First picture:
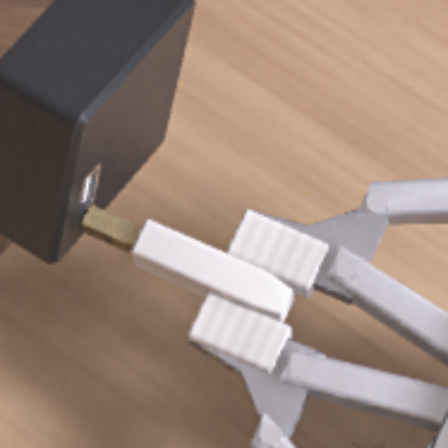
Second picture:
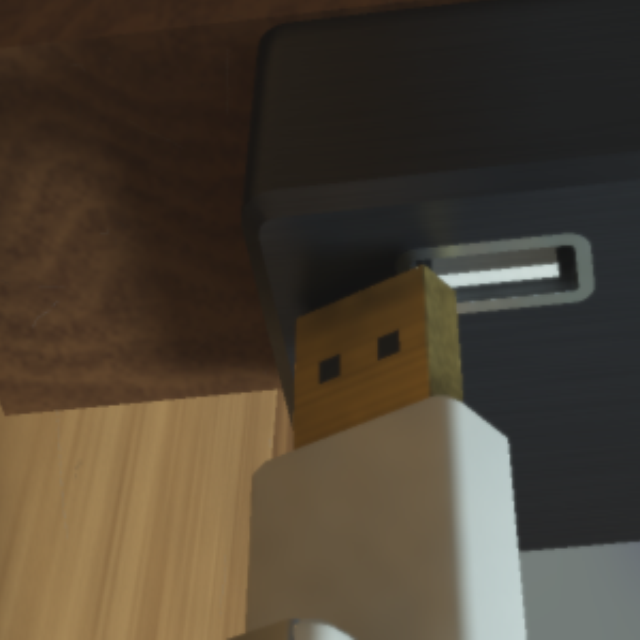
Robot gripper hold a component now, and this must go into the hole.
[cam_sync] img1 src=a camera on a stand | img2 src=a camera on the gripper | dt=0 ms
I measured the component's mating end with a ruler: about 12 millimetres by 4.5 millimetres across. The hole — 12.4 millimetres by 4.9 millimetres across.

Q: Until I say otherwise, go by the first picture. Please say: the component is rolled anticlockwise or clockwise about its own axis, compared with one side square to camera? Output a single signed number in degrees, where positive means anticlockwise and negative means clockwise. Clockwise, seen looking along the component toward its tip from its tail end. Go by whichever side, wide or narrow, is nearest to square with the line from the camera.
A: -8.1
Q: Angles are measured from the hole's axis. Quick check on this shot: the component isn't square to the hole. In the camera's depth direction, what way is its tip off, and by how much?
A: Toward the camera, 5.7°
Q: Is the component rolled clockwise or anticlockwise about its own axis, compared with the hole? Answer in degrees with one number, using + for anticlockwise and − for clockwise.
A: +27.4
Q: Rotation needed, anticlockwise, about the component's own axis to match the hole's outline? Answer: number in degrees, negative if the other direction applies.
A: -27.4
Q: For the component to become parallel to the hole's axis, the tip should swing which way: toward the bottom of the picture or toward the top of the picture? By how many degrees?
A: Up, 7.5°
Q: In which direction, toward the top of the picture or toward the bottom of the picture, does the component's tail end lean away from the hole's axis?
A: Up
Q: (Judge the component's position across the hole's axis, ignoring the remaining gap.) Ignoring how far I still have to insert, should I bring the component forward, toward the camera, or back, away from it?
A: I should bring it forward.
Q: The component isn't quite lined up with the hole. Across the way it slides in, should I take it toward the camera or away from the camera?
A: toward
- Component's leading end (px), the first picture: (87, 219)
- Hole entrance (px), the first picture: (87, 192)
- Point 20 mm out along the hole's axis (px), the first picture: (168, 242)
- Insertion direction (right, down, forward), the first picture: [-0.81, -0.50, 0.31]
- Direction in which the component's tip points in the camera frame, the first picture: [-0.89, -0.40, 0.21]
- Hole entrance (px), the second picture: (495, 275)
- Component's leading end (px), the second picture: (375, 303)
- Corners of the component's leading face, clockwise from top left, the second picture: (294, 316), (423, 261), (457, 289), (329, 343)
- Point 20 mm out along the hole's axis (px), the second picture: (517, 506)
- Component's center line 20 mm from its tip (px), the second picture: (380, 565)
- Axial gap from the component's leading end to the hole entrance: 0.9 mm
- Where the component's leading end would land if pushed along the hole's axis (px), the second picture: (374, 294)
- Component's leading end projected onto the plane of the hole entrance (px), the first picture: (84, 216)
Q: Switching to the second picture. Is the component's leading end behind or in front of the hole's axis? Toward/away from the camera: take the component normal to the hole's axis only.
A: Behind
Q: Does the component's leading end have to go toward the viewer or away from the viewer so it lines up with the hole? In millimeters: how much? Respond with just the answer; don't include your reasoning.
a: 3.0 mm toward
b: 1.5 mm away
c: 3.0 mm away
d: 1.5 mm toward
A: d
